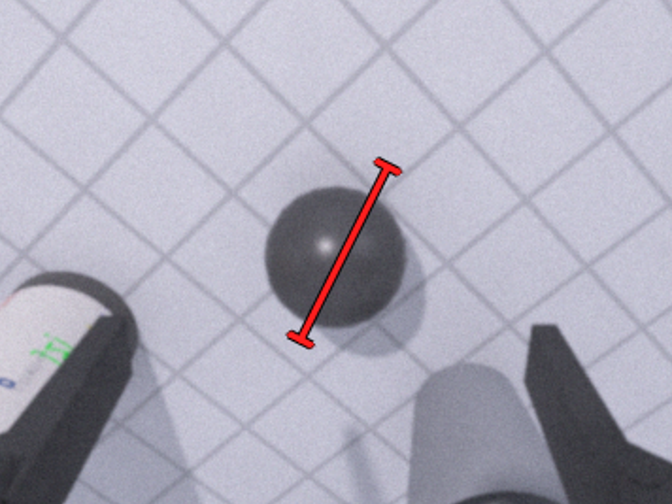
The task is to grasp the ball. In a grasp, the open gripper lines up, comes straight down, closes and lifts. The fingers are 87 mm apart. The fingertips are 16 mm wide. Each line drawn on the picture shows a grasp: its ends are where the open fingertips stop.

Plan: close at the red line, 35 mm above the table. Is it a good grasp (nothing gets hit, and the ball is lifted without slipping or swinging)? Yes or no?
Yes
